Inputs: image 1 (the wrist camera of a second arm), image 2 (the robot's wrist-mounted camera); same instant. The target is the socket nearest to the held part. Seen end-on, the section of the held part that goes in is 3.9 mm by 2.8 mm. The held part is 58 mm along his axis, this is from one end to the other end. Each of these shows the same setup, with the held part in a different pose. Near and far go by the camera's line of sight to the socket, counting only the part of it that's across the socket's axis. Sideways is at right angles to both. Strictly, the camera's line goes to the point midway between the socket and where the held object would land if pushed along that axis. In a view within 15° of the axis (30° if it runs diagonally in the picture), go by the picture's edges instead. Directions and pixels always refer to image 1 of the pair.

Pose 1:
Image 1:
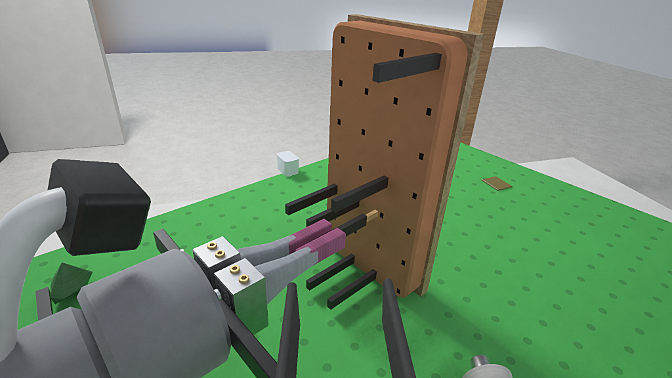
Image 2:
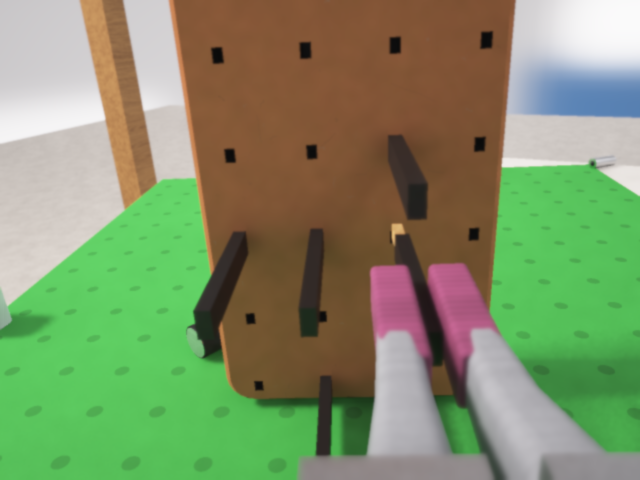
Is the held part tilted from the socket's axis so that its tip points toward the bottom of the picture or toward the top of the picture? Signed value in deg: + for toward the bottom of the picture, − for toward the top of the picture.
-1
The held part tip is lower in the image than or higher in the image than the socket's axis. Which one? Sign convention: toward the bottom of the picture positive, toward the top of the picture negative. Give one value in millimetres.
-3.2
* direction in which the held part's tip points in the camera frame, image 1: [0.73, -0.32, 0.61]

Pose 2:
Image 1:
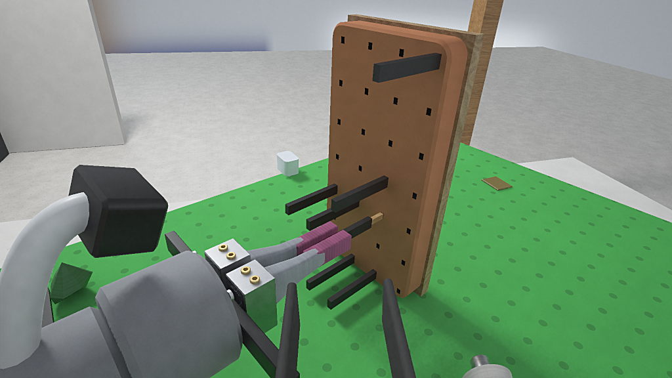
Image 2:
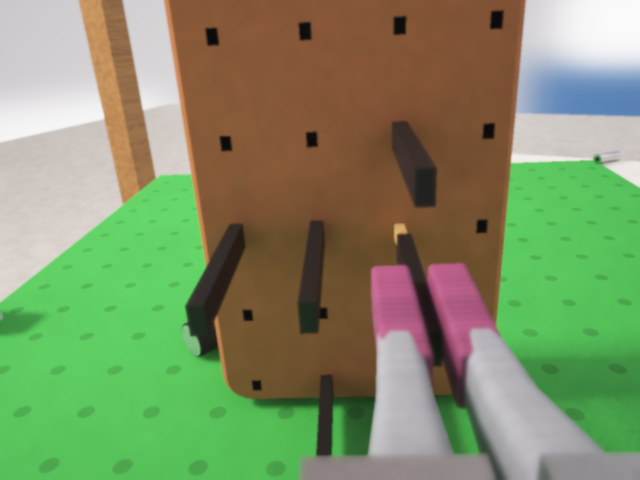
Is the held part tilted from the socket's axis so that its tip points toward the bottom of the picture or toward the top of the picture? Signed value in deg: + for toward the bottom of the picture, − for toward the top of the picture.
0
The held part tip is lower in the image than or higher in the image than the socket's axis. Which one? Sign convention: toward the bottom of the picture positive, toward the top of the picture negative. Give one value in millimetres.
0.0
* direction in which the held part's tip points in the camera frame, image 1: [0.74, -0.31, 0.60]

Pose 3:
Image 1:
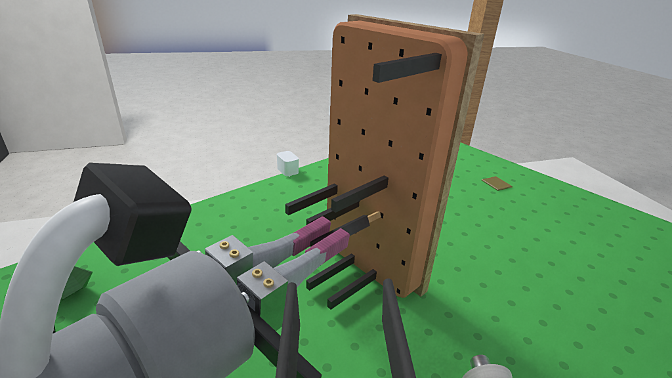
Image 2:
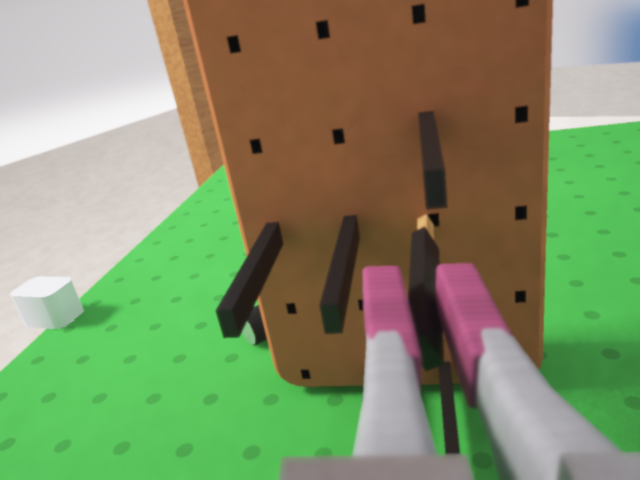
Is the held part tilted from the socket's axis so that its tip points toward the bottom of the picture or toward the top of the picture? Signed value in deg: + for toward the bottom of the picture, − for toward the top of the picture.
1
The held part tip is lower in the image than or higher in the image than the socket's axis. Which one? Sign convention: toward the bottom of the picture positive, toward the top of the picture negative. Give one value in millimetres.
-1.6
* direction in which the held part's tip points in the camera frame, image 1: [0.76, -0.30, 0.58]
